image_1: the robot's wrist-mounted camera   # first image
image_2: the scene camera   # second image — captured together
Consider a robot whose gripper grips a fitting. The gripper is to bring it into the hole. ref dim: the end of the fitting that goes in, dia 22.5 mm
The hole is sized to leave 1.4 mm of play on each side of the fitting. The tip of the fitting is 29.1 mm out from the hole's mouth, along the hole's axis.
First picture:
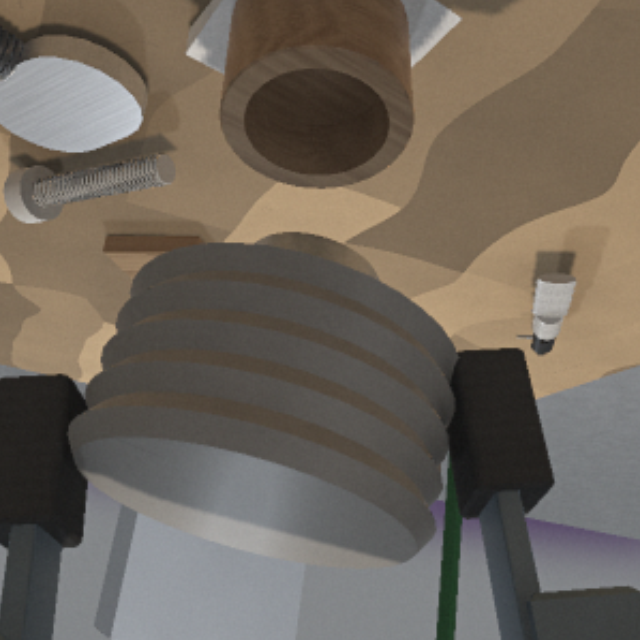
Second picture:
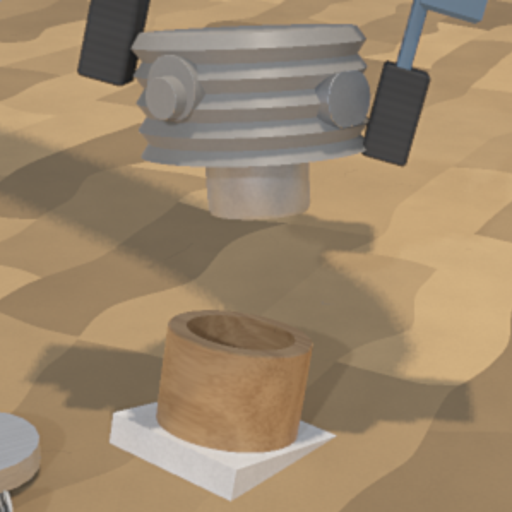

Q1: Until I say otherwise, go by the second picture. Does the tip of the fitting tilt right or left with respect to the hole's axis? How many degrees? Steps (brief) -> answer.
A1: Tip at (259, 210)
30 mm back along its center line: (251, 69)
If it were straight, that would be at (280, 71)
The difference has a component of 29.6 px left
At about 4.74 px/mm, that's 29.6 / 4.74 = 6.2 mm
Its rear end leans asin(6.2 / 30) = 12° that way, so its tip points right
Final answer: 12° right
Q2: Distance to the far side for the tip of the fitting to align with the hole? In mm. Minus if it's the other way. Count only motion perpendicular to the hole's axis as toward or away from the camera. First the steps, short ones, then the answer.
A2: The second picture: tip at (259, 210), hole at (241, 332)
The first picture: tip at (313, 275), hole at (316, 126)
Let g be the gap along the axis, d the offset away from the second picture's camera, and s the offset to the right in the second picture
s ≈ 0.0 mm
In the second picture it looks 27.1 mm out along the axis: 0.96 g + 0.29 d = 27.1
In the first picture it looks 22.6 mm out along the axis: 0.71 g - 0.7 d - 0.05 s = 22.6
Solving: g = 29.1 mm, d = -2.8 mm
Final answer: 2.8
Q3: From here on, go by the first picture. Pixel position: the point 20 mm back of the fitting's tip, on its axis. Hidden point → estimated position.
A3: (280, 388)
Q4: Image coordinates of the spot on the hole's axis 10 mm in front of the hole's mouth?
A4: (315, 170)
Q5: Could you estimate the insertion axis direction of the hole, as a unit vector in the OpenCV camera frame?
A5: [0.02, -0.86, 0.51]
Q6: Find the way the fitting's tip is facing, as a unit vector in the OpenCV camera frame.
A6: [0.23, -0.83, 0.51]
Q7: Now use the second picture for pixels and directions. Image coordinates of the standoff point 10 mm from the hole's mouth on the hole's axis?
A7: (247, 290)
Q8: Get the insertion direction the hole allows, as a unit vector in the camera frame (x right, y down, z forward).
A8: [-0.18, 0.92, 0.34]
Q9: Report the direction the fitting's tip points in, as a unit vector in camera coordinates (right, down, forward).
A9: [0.03, 0.94, 0.34]
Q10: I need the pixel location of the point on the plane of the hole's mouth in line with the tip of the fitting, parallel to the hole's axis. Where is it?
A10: (240, 335)
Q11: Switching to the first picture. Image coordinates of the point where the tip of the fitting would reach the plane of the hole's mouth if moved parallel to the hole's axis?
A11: (317, 138)
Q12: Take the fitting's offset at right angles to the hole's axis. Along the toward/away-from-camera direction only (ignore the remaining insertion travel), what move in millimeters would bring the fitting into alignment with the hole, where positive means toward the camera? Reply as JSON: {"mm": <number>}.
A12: {"mm": 2.8}
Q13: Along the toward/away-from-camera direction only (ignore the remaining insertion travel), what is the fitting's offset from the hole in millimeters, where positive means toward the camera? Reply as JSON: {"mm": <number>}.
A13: {"mm": -2.8}
